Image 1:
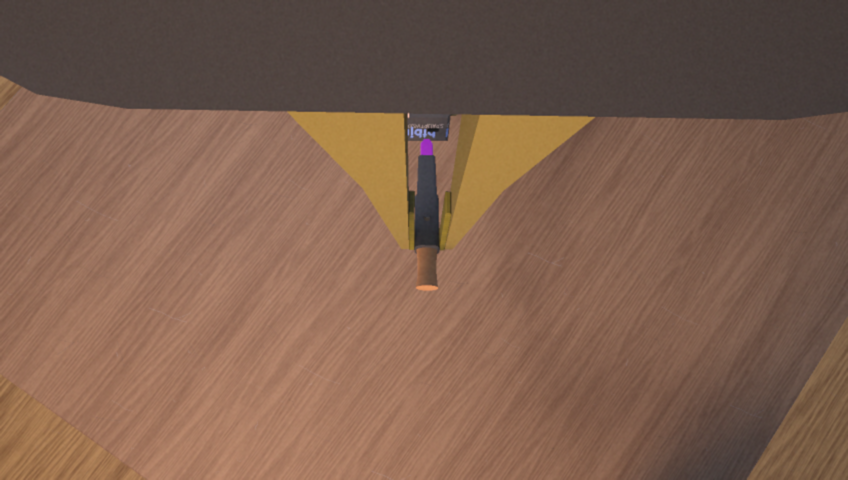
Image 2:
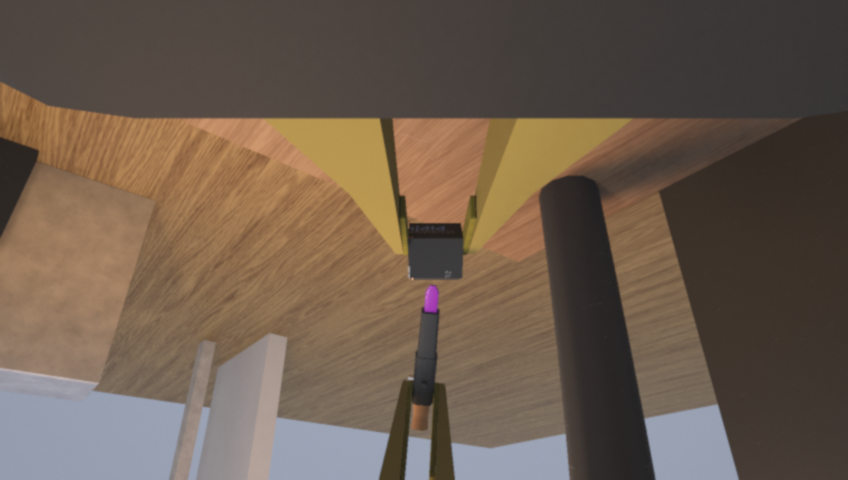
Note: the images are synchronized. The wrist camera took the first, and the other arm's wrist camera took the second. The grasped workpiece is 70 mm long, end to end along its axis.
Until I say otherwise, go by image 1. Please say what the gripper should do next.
Tilt the grasped workpiece's rear end 5° right and 3° to the near side, pivoting on its tip. Turn it 2° clockwise, as seen from its rear end. Shift the grasped workpiece 3 mm right. Then slide it straight in.
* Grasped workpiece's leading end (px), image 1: [426, 139]
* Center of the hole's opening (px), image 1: [433, 129]
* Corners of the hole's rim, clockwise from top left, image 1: [427, 127], [439, 127], [439, 131], [426, 131]
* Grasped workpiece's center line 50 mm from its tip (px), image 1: [427, 239]
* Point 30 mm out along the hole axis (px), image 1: [440, 180]
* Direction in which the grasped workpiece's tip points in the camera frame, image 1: [0.00, -0.80, 0.61]
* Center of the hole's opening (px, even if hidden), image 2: [441, 272]
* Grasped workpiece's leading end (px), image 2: [433, 285]
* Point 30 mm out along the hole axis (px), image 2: [440, 344]
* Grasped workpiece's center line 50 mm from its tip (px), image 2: [423, 391]
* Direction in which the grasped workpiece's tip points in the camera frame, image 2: [0.07, -0.89, -0.45]
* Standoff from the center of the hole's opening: 6 mm
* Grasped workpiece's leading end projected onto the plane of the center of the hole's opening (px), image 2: [433, 271]
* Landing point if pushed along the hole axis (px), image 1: [425, 131]
